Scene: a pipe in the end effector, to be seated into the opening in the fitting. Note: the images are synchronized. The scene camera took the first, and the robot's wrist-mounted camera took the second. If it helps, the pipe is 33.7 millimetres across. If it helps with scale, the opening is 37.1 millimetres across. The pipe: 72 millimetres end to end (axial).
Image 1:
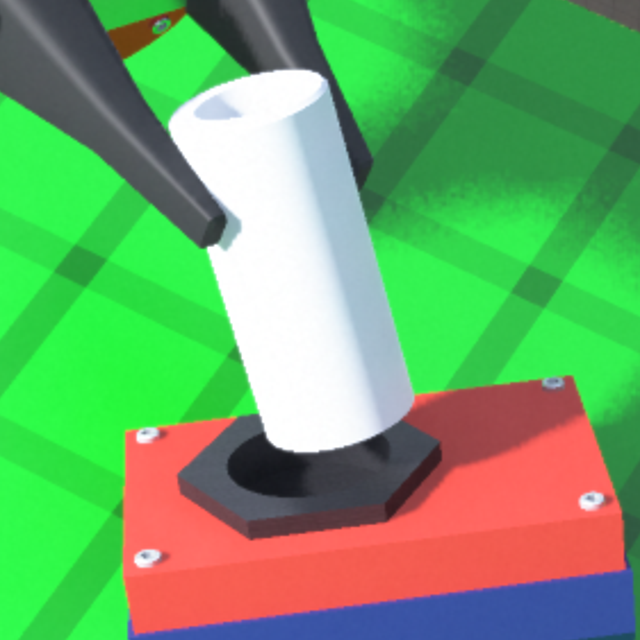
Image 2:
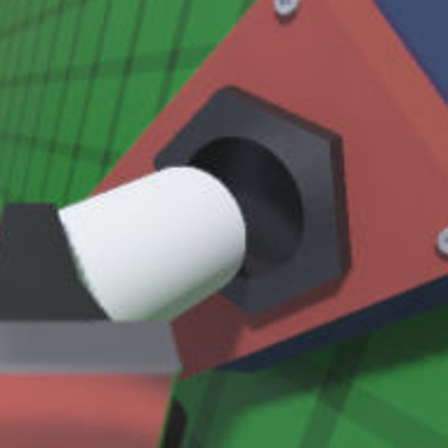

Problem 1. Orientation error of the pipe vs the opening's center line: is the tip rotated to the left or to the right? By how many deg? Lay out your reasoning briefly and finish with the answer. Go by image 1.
Tip at (340, 414)
50 mm back along its center line: (277, 202)
If it were straight, that would be at (312, 199)
The difference has a component of 34.6 px to the left
At about 4.8 px/mm, that's 34.6 / 4.8 = 7.2 mm
Its rear end leans asin(7.2 / 50) = 8° that way, so its tip points to the right
Final answer: 8 degrees right
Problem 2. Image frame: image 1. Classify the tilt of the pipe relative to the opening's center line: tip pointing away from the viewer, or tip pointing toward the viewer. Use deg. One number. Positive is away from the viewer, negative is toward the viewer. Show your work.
If it were straight, the pipe would be seen about 64° from end-on
It's seen about 66° from end-on
Its rear end leans 66 - 64 = 2° away from the viewer, so its tip points toward the viewer
Final answer: -2
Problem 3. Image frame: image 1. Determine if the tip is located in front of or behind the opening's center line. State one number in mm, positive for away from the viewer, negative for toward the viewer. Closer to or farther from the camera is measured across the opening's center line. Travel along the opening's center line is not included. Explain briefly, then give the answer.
Image 1: tip at (340, 414), opening at (308, 457)
Image 2: tip at (184, 232), opening at (236, 210)
Let g be the gap along the axis, d the offset away from image 1's camera, and s the offset to the right in image 1
s ≈ 8.3 mm
In image 1 it looks 8.6 mm out along the axis: 0.89 g + 0.45 d = 8.6
In image 2 it looks -0.7 mm across the axis (down is positive): 0.99 d + 0.15 s = -0.7
Solving: g = 10.7 mm, d = -2.0 mm
Final answer: -2.0
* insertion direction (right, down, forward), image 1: [0.07, 0.81, 0.58]
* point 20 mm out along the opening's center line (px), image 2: (182, 236)
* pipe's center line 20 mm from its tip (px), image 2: (137, 257)
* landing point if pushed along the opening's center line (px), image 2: (212, 219)
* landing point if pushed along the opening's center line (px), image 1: (346, 457)
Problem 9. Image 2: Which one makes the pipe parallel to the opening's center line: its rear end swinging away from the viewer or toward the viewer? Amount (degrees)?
9 degrees away
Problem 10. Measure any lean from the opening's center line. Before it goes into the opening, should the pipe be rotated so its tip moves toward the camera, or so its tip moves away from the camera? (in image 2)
It should be rotated so its tip moves toward the camera.
